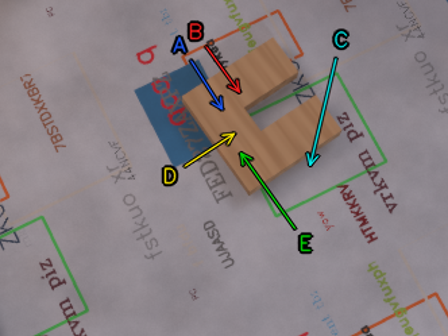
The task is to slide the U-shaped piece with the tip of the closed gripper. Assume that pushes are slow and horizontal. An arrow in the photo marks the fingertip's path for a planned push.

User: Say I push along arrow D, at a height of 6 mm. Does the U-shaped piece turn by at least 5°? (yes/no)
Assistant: no
